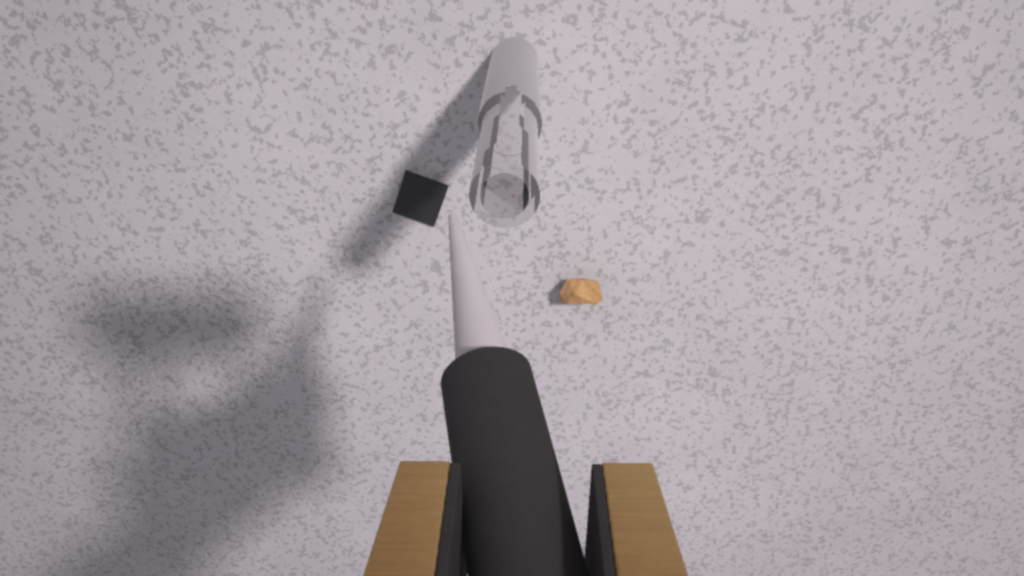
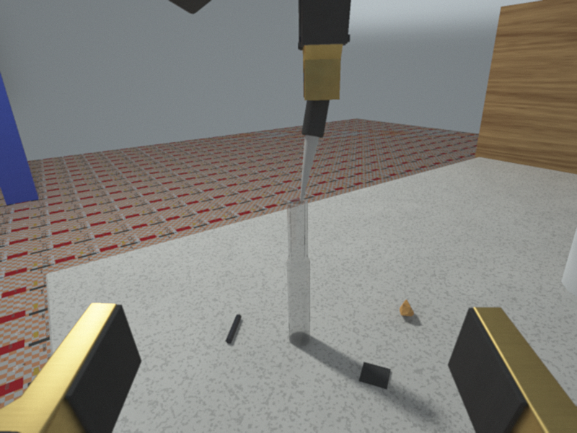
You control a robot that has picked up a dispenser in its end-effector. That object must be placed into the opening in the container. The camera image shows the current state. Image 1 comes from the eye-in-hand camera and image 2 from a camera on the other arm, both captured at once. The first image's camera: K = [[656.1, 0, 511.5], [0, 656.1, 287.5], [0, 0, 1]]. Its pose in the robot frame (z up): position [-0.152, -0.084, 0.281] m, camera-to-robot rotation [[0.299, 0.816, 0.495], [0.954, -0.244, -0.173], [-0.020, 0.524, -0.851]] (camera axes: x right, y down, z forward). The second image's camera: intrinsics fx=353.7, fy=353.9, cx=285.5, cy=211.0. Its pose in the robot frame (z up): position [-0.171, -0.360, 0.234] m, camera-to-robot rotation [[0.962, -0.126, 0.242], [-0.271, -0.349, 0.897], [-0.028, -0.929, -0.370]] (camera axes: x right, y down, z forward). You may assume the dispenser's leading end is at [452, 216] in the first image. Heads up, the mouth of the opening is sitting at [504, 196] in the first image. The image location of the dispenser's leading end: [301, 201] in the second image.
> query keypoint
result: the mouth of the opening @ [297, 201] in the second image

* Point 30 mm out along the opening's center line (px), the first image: [500, 257]
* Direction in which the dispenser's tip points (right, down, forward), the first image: [-0.19, -0.66, 0.73]
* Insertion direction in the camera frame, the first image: [0.02, -0.52, 0.85]
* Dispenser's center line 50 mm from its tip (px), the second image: [312, 134]
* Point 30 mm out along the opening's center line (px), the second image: [296, 165]
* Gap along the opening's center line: 4.9 mm
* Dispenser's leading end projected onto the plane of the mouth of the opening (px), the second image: [301, 207]
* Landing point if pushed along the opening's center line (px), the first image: [454, 207]
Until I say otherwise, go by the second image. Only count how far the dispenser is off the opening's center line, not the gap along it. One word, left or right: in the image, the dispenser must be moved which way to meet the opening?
left
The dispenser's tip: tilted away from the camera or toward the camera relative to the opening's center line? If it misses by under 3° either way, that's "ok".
Toward
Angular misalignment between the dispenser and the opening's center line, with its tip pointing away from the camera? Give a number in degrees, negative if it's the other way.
-12.1
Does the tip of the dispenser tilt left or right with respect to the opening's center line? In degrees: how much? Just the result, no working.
Left, 10.3°
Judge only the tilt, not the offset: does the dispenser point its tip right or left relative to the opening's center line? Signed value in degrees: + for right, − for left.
-10.3
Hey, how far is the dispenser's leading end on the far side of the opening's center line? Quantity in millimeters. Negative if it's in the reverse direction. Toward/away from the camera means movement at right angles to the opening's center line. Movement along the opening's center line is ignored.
-12.0
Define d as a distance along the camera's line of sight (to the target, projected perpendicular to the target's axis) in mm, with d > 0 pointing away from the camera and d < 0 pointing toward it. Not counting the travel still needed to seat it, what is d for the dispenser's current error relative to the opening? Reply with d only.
-12.0
